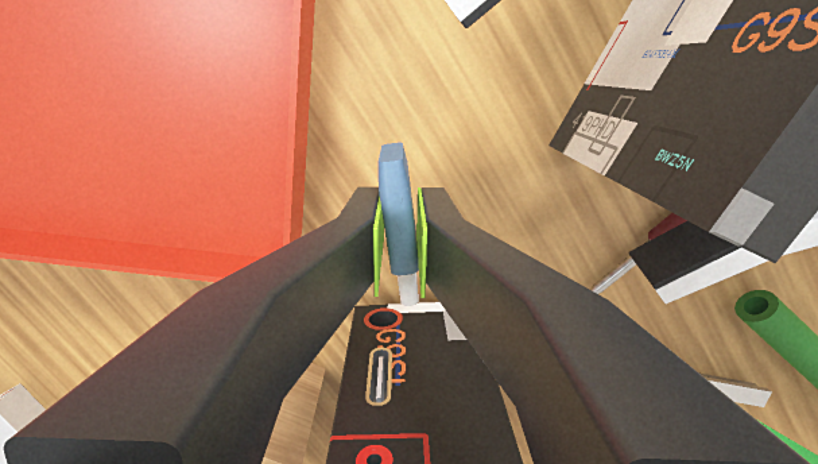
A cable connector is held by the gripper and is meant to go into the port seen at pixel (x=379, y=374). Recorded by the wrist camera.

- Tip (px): (409, 283)
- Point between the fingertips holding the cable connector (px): (400, 214)
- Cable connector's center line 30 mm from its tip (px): (396, 185)
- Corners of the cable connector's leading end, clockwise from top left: (401, 265), (416, 263), (418, 305), (401, 307)
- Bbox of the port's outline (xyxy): [368, 349, 388, 402]
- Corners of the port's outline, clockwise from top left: (373, 350), (388, 349), (386, 402), (368, 402)
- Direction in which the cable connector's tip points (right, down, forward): [0.14, 0.95, 0.29]
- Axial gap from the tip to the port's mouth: 35.4 mm
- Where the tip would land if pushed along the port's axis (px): (414, 384)
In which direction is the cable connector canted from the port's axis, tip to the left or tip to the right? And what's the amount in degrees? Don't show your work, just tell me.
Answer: Right, 4°
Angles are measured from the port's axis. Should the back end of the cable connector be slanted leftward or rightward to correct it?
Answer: It should be slanted rightward.
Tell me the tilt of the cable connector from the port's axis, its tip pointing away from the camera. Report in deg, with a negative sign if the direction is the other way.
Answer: +1
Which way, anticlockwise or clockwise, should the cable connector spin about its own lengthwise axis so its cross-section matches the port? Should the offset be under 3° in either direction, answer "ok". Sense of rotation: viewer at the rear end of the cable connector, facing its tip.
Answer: ok
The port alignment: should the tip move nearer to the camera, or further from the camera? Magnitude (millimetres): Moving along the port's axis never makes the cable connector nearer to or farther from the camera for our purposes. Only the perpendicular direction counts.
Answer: Further, 6.0 mm
